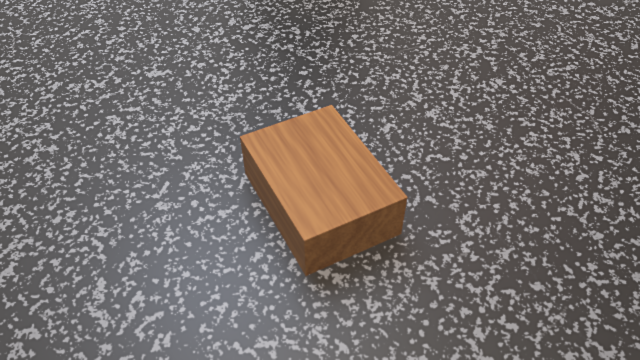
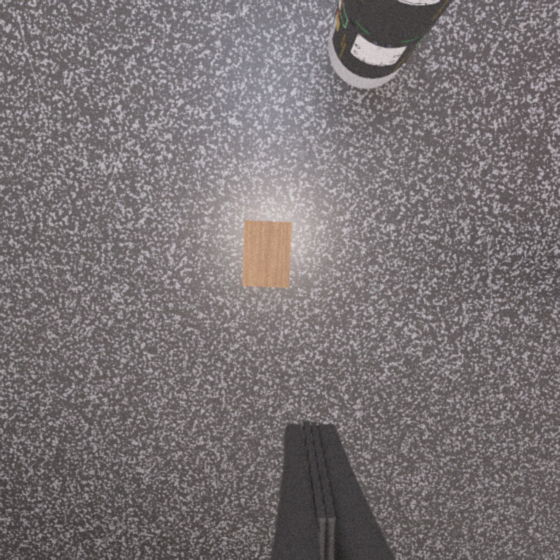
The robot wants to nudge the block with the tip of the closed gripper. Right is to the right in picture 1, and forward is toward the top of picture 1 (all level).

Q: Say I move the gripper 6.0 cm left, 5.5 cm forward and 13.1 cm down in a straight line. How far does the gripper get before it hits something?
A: All the way
